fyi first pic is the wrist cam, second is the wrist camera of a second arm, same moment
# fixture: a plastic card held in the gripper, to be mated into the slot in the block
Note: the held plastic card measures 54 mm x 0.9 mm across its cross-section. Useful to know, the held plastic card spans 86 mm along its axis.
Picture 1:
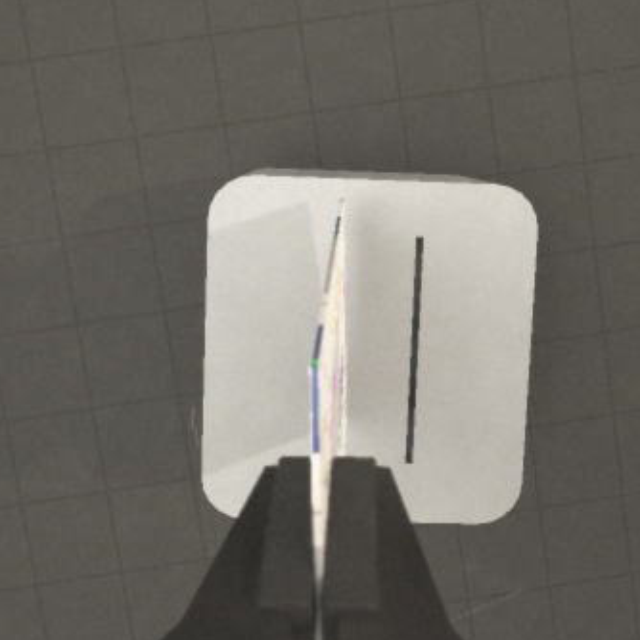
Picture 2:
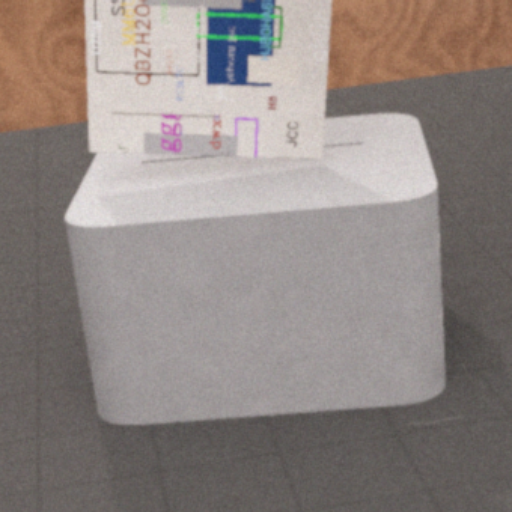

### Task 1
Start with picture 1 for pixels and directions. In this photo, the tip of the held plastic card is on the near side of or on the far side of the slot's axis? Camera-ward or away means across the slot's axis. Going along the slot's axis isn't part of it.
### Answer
near side

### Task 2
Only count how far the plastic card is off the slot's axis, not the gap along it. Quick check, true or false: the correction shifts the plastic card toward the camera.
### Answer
False

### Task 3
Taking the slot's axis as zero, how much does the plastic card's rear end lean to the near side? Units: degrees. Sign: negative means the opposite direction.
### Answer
-6.0

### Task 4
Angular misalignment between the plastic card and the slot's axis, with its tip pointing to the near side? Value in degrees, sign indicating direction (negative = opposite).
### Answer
+6.0

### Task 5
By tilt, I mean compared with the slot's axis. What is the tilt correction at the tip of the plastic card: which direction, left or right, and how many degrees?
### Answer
Left, 6.4°

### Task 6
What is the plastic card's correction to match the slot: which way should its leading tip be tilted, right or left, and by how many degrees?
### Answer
Left, 6.4 degrees

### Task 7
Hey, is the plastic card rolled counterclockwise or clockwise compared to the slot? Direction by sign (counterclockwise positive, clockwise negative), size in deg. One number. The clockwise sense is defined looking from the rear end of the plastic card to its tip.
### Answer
+2.9

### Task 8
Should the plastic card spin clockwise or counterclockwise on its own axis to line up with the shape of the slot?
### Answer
clockwise

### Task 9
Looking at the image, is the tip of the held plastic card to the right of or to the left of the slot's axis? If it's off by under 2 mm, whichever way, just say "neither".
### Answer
left
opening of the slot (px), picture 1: [414, 351]
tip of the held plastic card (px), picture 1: [343, 314]
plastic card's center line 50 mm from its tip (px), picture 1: [333, 426]
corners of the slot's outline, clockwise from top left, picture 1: [416, 238], [423, 239], [412, 461], [405, 460]
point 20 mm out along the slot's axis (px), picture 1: [427, 378]
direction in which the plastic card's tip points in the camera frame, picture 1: [0.04, -0.22, 0.97]
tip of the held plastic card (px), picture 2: [206, 155]
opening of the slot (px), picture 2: [251, 152]
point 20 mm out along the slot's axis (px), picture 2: [243, 70]
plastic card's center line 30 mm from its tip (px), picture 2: [208, 24]
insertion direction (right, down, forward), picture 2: [0.09, 0.89, 0.45]
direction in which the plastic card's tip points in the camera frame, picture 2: [-0.04, 0.86, 0.51]
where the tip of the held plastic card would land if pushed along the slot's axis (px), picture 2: [208, 176]
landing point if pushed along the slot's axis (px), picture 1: [342, 309]

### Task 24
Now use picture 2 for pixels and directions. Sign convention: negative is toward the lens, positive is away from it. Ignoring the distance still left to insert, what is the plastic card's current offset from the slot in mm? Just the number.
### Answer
-17
